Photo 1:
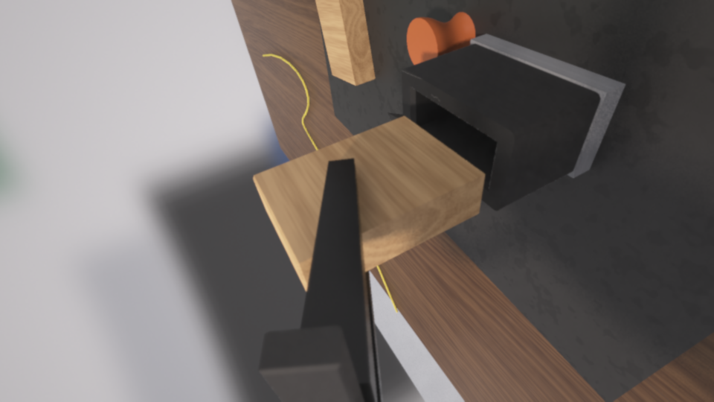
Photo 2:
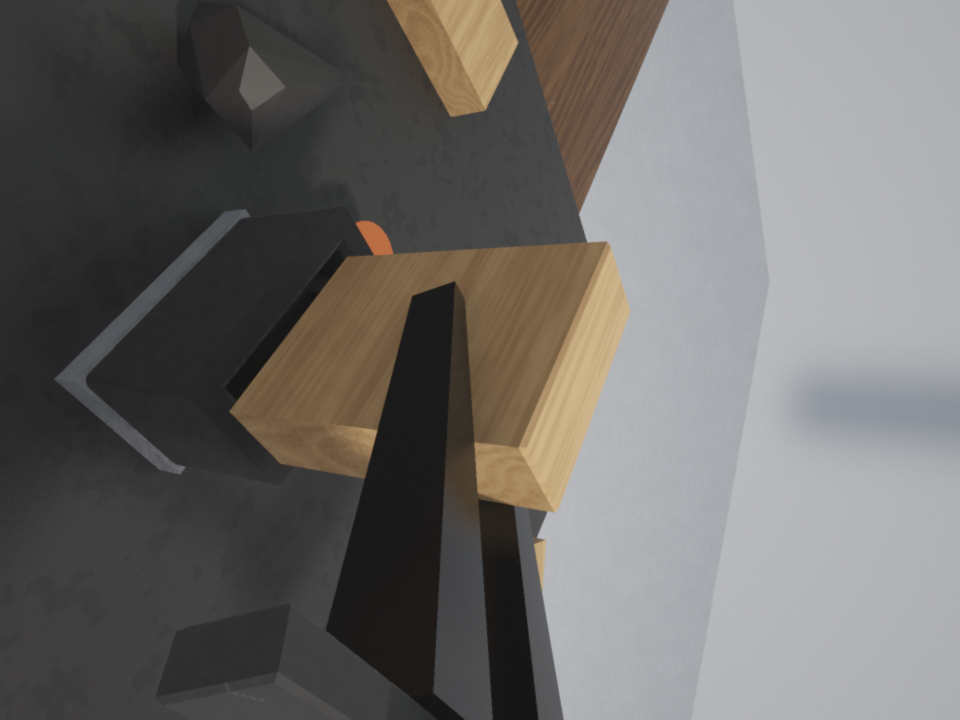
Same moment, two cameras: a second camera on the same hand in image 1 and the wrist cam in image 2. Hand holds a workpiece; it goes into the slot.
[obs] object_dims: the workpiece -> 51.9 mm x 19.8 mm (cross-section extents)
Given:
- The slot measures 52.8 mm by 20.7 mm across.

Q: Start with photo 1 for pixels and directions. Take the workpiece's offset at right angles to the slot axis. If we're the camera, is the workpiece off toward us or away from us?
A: toward us
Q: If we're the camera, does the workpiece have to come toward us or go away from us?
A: away from us
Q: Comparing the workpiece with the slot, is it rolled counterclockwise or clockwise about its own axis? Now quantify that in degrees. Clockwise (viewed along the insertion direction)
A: 0.8° counterclockwise
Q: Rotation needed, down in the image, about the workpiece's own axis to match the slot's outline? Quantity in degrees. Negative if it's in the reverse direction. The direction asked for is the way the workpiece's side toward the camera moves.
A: +0.8
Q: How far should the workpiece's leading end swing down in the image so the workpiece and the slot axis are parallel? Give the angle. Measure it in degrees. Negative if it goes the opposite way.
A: 0.0
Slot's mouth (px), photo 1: [446, 135]
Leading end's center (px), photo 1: [440, 160]
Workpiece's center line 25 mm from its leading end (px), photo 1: [390, 182]
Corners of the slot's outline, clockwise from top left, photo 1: [412, 91], [493, 143], [485, 185], [412, 129]
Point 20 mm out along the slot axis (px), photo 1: [408, 151]
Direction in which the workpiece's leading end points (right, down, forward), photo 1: [0.88, -0.40, 0.27]
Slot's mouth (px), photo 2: [312, 339]
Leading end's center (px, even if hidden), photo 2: [313, 354]
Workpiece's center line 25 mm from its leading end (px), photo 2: [390, 358]
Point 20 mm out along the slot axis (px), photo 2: [368, 341]
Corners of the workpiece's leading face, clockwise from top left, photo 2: [344, 261], [377, 311], [278, 458], [231, 410]
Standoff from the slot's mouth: 9.8 mm
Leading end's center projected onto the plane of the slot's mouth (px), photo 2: [286, 353]
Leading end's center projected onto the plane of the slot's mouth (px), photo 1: [459, 152]
